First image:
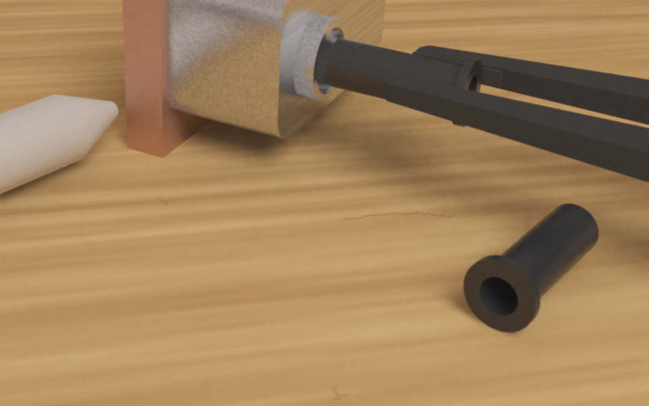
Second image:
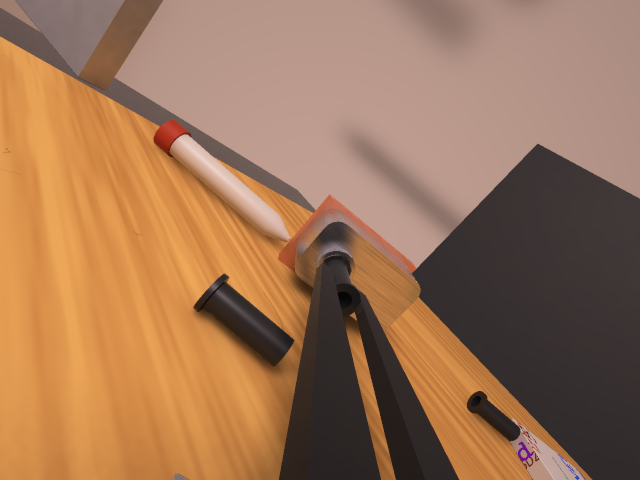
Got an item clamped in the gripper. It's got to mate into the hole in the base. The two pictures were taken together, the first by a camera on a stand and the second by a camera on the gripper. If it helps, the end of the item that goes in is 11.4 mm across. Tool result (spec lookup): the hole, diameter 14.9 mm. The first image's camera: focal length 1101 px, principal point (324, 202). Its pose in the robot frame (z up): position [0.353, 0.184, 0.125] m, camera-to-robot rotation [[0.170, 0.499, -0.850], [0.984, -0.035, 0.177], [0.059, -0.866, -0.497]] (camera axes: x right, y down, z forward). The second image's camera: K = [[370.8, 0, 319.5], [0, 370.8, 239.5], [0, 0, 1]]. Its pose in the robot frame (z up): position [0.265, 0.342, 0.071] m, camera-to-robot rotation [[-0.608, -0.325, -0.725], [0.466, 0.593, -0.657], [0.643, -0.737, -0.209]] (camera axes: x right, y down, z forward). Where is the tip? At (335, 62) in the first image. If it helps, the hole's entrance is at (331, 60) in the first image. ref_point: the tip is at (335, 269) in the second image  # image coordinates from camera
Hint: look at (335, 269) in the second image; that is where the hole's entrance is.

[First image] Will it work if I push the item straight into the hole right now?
Yes. It's lined up and straight, so guide it straight in.
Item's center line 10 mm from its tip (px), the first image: (375, 71)
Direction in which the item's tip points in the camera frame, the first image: [-0.91, -0.25, 0.33]
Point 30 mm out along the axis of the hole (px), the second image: (341, 296)
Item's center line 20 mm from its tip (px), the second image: (339, 286)
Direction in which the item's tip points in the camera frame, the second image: [-0.04, -0.31, 0.95]
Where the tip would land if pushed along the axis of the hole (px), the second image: (335, 268)
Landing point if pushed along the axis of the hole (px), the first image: (330, 61)
